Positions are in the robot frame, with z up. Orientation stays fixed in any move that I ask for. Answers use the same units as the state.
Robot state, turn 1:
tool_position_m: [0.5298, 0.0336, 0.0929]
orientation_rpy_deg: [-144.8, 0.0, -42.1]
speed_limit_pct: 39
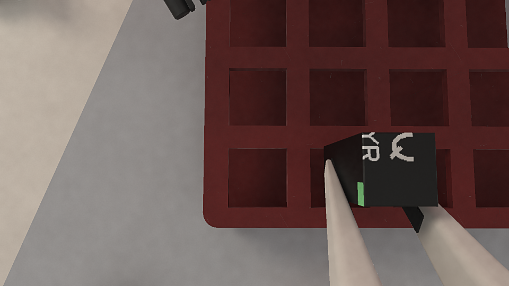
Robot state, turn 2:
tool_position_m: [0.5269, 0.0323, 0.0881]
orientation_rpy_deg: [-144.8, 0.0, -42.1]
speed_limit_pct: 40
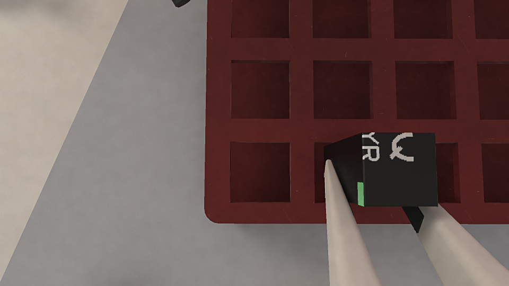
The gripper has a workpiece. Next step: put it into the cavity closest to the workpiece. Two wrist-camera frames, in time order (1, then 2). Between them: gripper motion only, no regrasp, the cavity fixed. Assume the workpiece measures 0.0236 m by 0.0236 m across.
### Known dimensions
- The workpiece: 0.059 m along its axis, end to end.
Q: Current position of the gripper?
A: [0.5269, 0.0323, 0.0881]
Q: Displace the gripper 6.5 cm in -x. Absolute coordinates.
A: [0.4619, 0.0323, 0.0881]
